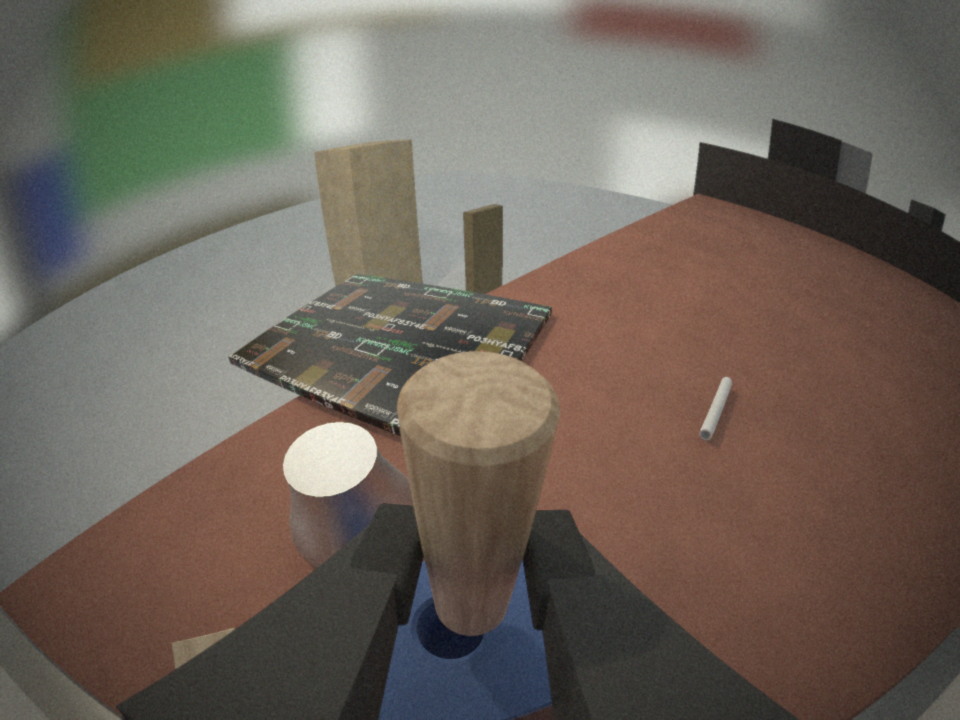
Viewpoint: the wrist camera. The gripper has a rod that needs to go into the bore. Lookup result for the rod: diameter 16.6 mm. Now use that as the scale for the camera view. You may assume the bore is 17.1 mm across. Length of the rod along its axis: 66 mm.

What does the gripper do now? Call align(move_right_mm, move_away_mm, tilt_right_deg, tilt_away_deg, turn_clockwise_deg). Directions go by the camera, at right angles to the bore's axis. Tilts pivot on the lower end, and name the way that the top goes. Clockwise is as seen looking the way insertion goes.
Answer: align(-6.1, -2.2, -2, 2, 0)

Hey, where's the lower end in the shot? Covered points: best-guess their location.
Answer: (471,603)

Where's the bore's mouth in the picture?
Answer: (450,626)

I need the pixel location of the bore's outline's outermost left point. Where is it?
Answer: (416,631)

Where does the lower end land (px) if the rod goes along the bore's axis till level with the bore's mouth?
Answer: (472,615)

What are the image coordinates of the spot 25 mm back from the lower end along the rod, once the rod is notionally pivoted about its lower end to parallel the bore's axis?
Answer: (466,559)
